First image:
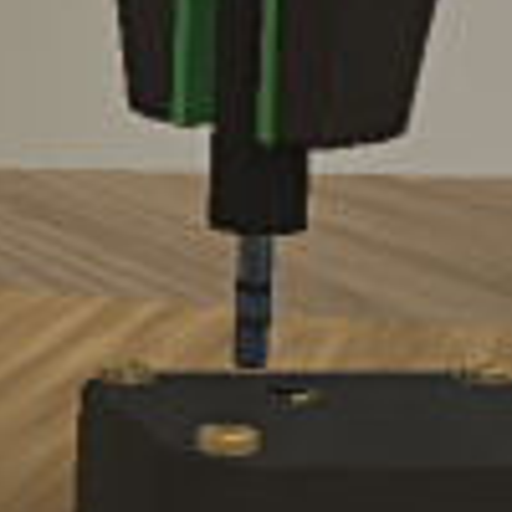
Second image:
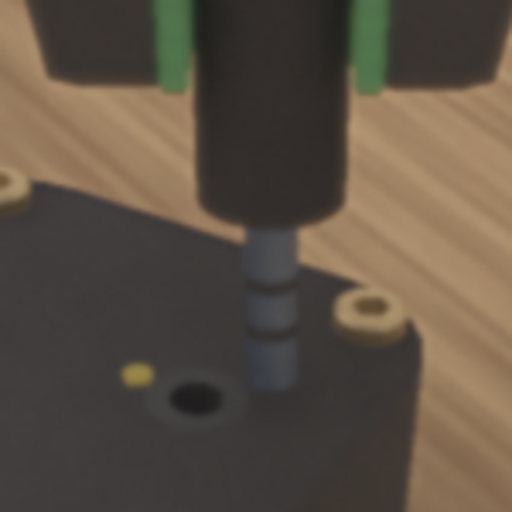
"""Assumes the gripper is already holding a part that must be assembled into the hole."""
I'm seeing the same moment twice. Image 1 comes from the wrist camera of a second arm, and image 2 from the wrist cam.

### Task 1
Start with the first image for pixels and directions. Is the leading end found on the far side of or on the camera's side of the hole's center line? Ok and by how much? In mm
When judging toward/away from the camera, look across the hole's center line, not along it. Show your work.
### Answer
The first image: leading end at x=250, y=366, hole at x=285, y=391
The second image: leading end at x=271, y=383, hole at x=196, y=399
Let g be the gap along the axis, d the offset away from the first image's camera, and s the offset to the right in the first image
s ≈ -3.7 mm
In the first image it looks 2.2 mm out along the axis: 0.98 g + 0.18 d = 2.2
In the second image it looks 5.1 mm across the axis (right is positive): 0.66 d - 0.75 s = 5.1
Solving: g = 1.6 mm, d = 3.5 mm
So: Far side, 3.5 mm
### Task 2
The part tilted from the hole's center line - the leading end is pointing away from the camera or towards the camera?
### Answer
Away
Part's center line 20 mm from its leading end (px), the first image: x=259, y=164
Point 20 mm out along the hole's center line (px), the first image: x=300, y=185
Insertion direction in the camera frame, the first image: [-0.05, 0.96, 0.28]
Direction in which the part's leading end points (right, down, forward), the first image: [-0.03, 0.94, 0.35]
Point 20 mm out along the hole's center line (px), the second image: x=200, y=135
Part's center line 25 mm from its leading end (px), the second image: x=271, y=25
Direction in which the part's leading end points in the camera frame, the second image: [-0.01, 0.76, 0.65]
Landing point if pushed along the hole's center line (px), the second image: x=270, y=403
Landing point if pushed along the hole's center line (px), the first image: x=249, y=382
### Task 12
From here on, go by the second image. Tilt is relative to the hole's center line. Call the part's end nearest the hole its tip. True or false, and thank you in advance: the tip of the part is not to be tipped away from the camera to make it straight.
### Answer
False
